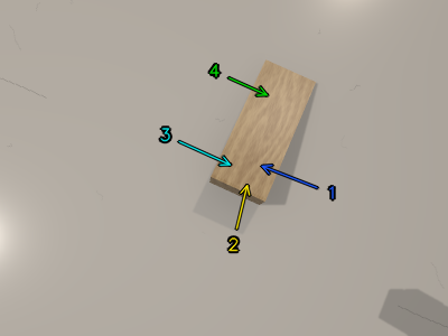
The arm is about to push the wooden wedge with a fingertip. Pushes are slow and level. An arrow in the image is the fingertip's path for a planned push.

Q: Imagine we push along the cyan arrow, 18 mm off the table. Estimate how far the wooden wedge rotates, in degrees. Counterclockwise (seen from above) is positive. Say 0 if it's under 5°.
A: 19
